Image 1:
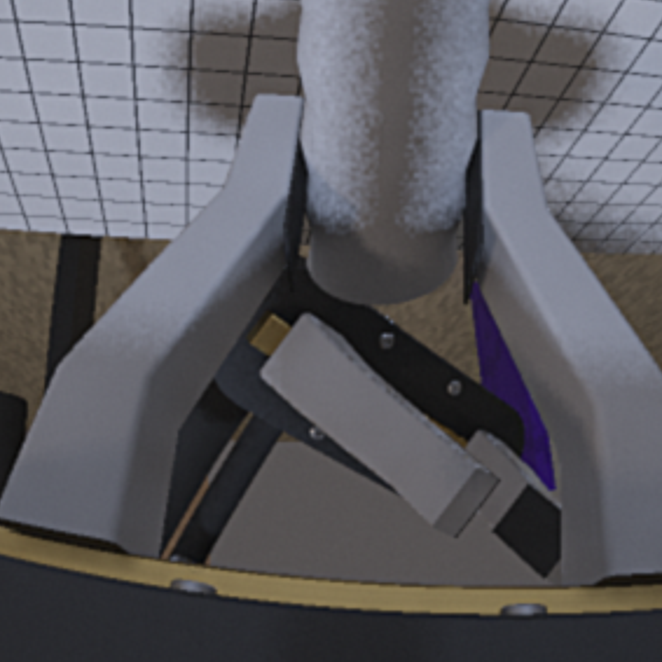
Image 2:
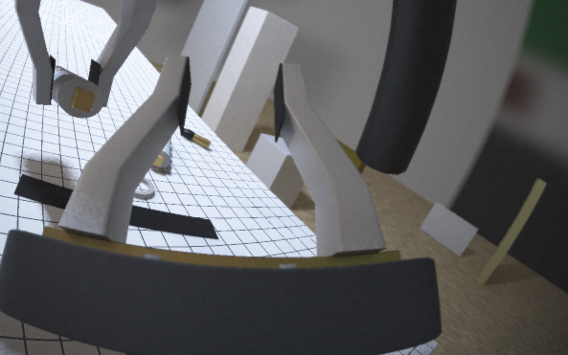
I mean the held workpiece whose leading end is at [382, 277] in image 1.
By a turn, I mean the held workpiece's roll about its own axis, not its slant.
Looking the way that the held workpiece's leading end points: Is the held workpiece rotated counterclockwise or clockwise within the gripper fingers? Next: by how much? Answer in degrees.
counterclockwise, 14°
